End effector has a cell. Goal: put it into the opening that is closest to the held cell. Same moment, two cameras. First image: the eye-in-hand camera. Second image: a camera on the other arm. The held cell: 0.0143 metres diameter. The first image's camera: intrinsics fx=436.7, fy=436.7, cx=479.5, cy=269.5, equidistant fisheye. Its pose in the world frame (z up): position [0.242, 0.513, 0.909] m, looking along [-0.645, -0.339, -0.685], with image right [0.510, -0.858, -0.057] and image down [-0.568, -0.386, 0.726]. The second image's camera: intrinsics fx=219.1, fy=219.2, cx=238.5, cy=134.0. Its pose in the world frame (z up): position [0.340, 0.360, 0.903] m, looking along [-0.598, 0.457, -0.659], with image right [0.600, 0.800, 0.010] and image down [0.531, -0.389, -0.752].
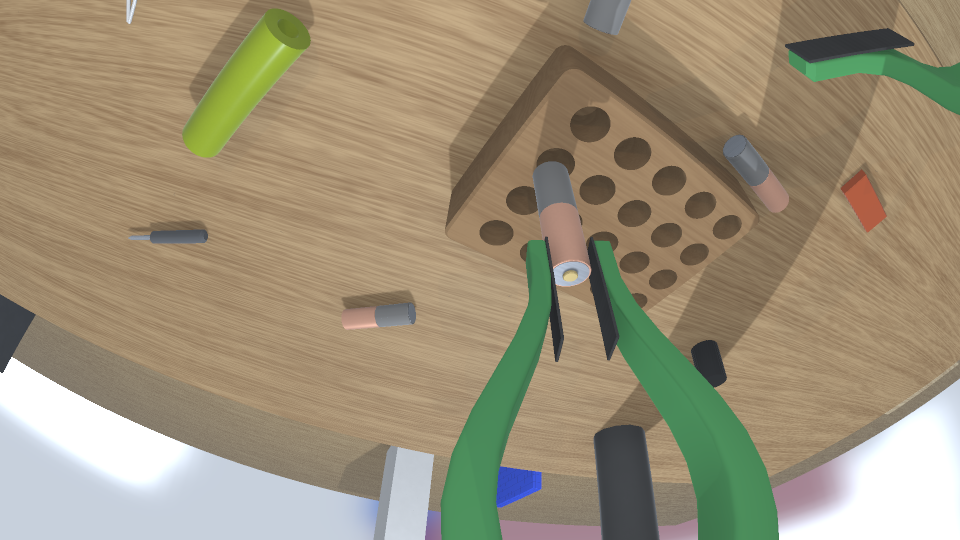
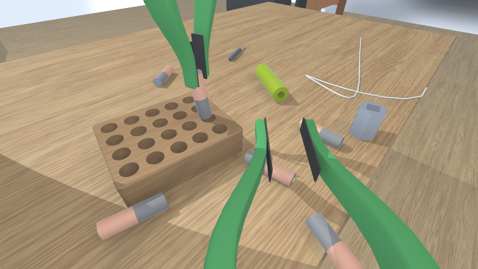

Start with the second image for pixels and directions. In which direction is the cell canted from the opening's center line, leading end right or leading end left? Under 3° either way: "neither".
right
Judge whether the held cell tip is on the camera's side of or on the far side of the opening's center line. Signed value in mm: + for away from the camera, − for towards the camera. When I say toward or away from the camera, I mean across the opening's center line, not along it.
3.9
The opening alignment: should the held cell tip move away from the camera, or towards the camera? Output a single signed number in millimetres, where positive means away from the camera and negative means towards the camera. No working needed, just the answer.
-3.9
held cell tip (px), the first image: [550, 174]
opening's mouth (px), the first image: [555, 164]
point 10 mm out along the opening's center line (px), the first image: [557, 178]
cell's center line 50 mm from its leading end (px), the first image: [570, 274]
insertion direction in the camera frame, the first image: [0.06, -0.73, 0.68]
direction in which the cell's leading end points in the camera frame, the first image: [-0.02, -0.79, 0.62]
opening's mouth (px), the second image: [208, 118]
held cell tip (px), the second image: [205, 115]
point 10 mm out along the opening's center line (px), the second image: [207, 110]
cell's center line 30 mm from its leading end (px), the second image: [199, 91]
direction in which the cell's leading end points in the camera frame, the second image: [0.10, 0.72, 0.68]
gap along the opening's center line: 0.9 mm
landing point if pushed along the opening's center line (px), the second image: [205, 116]
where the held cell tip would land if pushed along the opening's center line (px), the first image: [550, 173]
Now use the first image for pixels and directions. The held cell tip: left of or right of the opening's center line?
left
